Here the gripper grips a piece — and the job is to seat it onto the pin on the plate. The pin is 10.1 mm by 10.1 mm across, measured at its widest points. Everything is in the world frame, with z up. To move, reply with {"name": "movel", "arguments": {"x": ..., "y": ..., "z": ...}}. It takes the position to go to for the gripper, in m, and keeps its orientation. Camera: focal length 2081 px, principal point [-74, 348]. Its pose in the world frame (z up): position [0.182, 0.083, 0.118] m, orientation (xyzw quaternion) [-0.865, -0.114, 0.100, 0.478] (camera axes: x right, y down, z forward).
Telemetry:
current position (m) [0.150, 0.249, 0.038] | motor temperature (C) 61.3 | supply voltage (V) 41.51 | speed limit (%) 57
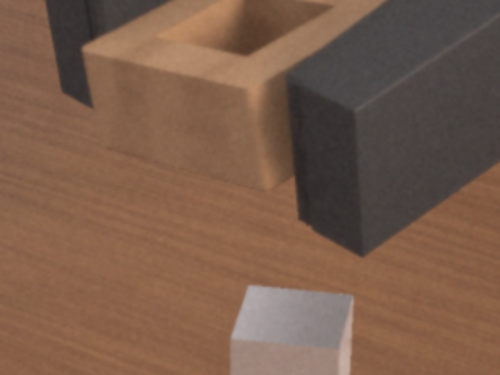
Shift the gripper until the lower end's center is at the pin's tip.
{"name": "movel", "arguments": {"x": 0.154, "y": 0.248, "z": 0.018}}
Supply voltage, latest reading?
41.51 V
